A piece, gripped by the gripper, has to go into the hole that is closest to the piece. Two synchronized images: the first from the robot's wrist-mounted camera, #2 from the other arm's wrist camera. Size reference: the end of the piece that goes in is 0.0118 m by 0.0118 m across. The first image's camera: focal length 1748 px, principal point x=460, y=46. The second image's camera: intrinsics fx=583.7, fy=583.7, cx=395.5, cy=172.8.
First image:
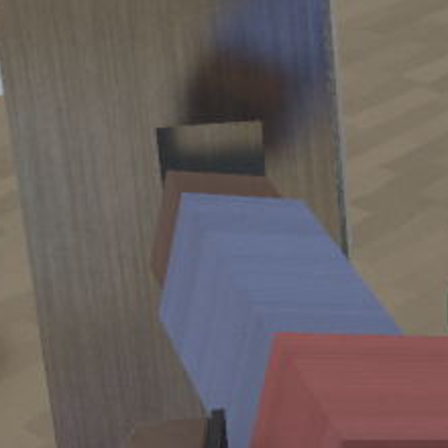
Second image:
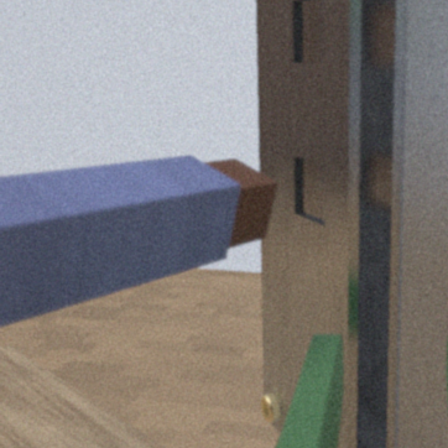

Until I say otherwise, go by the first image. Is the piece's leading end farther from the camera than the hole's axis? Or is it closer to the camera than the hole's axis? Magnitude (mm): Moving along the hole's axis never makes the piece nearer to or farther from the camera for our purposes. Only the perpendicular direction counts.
farther, 0.1 mm
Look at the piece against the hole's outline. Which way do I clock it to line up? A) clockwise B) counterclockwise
B
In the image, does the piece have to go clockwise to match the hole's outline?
No.
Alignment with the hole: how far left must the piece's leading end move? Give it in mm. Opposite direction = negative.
0.0
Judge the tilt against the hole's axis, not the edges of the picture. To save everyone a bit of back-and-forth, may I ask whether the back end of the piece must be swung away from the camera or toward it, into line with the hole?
Away
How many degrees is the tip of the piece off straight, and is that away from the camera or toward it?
4.4°, away from the camera
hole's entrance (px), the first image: x=213, y=171
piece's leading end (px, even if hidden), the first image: x=206, y=219
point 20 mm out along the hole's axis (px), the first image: x=203, y=249
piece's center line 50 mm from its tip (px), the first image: x=347, y=444
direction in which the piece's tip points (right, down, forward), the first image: [-0.38, -0.32, 0.87]
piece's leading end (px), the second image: x=252, y=197
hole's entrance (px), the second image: x=308, y=190
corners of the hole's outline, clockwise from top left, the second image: x=293, y=156, x=324, y=164, x=324, y=226, x=294, y=213
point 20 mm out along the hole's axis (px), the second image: x=214, y=201
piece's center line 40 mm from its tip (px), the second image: x=31, y=242
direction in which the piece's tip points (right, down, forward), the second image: [0.56, -0.12, 0.82]
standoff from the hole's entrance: 12.5 mm
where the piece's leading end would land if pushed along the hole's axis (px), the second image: x=308, y=190
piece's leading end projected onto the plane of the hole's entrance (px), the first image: x=212, y=171
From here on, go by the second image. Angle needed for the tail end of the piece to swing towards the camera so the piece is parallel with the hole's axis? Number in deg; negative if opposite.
-17.5
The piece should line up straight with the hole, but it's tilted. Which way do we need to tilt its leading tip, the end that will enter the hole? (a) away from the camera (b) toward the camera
b
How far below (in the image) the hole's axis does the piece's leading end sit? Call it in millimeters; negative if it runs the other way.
0.0
